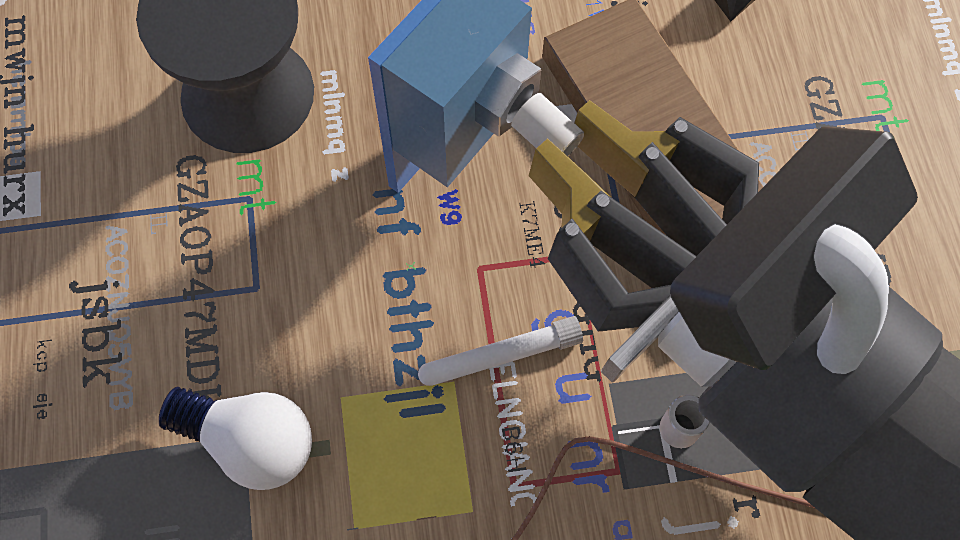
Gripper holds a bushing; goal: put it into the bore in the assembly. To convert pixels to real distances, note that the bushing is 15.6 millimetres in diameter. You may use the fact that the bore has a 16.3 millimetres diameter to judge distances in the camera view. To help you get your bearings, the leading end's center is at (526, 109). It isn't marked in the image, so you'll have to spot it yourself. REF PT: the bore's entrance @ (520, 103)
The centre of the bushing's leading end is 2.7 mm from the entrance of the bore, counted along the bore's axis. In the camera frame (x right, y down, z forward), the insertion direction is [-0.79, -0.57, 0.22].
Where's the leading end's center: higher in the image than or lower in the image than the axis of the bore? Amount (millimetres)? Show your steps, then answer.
Leading end at (526, 109), bore at (520, 103)
Gap along the axis ≈ 2.7 mm
Pushed straight in, it lands at (520, 105)
Its miss has a component of 1.9 px down in the image
Scale that way ≈ 2.82 px/mm
Offset = 1.9 / 2.82 = 0.7 mm
=> Lower, 0.7 mm

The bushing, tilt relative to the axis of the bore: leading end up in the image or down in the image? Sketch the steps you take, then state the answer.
Leading end at (526, 109)
20 mm back along its center line: (566, 146)
If it were straight, that would be at (571, 140)
The difference has a component of 8.0 px down in the image
At about 2.85 px/mm, that's 8.0 / 2.85 = 2.8 mm
Its back end leans asin(2.8 / 20) = 8° that way, so its leading end points up in the image
=> Up

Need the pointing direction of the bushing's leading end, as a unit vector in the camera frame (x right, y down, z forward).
[-0.71, -0.68, 0.19]

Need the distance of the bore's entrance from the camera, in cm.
40.1 cm
